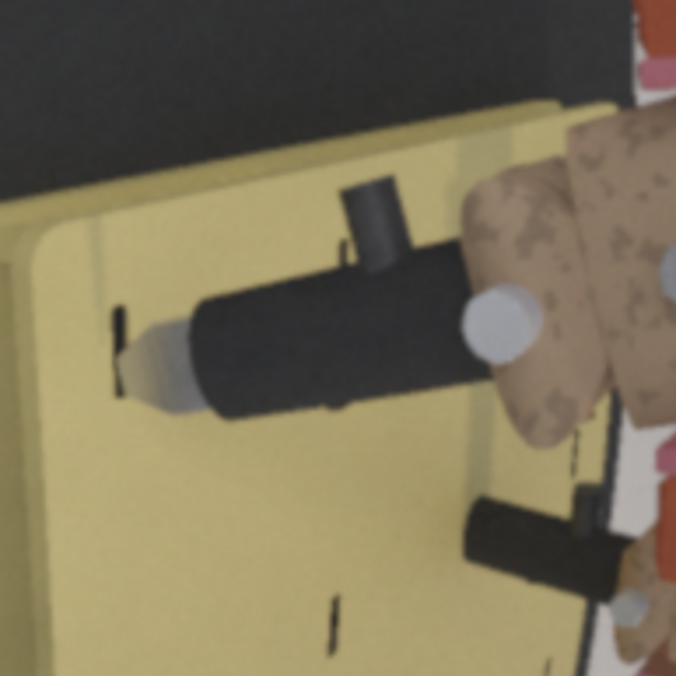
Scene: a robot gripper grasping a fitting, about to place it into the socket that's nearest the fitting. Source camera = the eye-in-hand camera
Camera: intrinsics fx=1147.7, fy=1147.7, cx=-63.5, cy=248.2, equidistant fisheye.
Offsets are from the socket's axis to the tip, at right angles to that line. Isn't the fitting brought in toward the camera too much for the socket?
Yes
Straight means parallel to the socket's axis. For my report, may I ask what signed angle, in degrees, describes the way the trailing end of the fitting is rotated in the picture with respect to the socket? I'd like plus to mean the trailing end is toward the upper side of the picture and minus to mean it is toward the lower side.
+19°
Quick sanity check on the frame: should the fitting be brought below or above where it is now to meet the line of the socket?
Above
